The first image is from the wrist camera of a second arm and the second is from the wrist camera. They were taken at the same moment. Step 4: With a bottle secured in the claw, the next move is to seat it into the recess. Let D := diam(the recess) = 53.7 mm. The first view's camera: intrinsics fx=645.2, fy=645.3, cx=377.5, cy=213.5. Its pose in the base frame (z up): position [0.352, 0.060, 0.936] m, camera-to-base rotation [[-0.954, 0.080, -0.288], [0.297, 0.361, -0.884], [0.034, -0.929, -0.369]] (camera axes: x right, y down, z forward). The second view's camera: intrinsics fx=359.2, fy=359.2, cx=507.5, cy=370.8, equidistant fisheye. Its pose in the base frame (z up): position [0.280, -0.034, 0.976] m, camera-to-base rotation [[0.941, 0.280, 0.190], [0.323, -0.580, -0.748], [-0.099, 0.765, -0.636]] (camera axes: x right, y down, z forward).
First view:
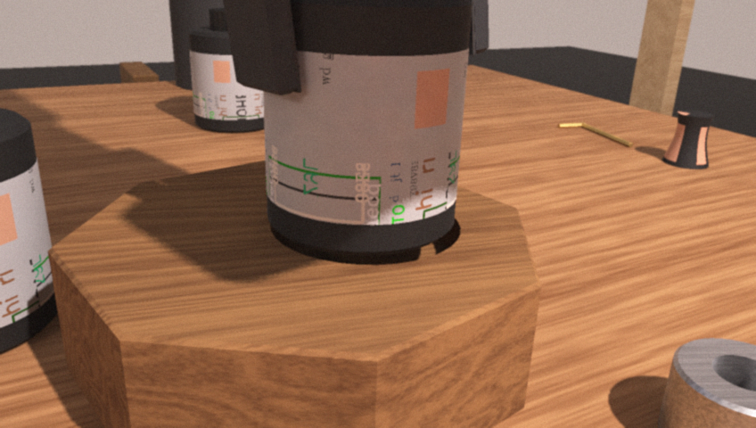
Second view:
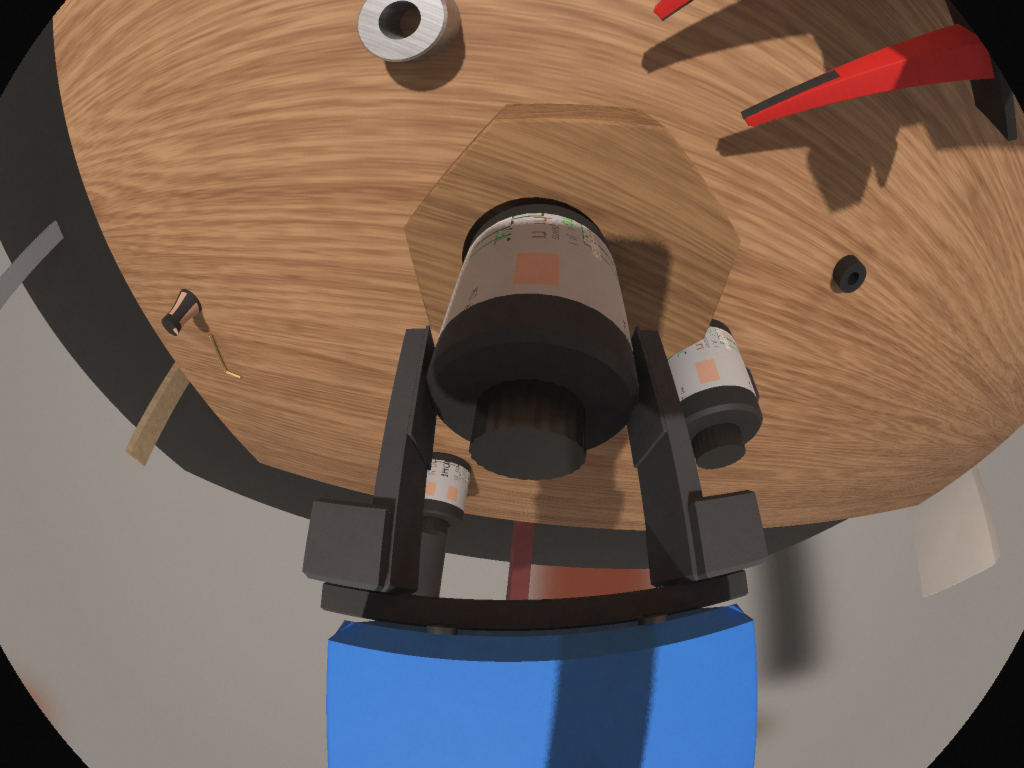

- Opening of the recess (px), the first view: x=365, y=223
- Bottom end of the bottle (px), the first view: x=361, y=219
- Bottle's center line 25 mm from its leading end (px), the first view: x=363, y=132
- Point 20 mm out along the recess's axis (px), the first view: x=367, y=155
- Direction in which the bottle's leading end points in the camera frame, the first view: [-0.03, 0.93, 0.37]
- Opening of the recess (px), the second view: x=535, y=265
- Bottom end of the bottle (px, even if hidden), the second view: x=540, y=268
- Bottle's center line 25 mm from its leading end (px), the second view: x=537, y=313
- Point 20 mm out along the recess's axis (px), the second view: x=532, y=299
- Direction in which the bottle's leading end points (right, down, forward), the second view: [0.10, -0.77, 0.64]
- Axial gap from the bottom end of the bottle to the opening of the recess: 0.16 cm
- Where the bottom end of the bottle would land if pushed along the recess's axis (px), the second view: x=540, y=265
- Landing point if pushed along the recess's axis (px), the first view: x=361, y=224
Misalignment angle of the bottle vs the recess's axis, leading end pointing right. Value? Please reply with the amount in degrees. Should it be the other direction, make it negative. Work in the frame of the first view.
0
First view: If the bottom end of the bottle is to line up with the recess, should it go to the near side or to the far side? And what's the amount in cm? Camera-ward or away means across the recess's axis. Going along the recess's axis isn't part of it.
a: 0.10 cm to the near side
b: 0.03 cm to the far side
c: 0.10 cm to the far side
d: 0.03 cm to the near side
c
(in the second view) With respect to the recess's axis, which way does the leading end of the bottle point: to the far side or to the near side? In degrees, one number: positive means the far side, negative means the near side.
0
